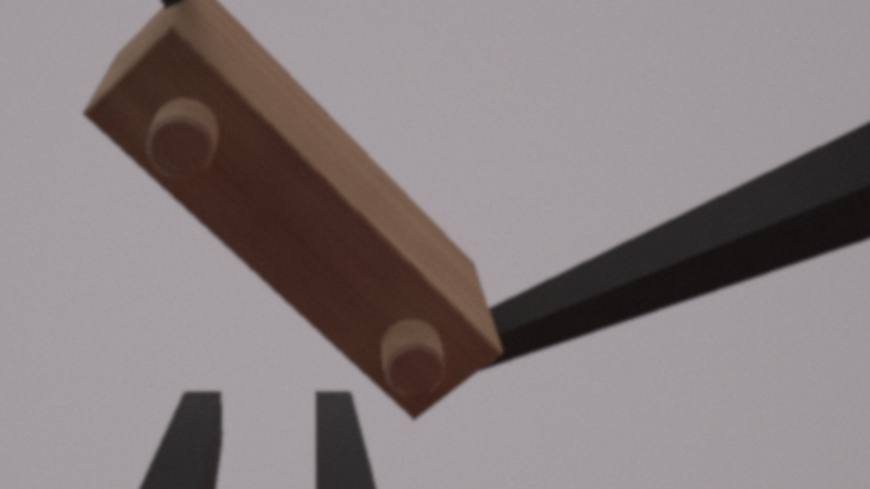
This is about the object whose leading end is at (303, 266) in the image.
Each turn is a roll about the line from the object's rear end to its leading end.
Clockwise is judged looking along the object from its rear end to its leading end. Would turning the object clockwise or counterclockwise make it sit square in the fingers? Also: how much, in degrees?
Counterclockwise, 16 degrees
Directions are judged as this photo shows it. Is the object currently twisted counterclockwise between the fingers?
Yes
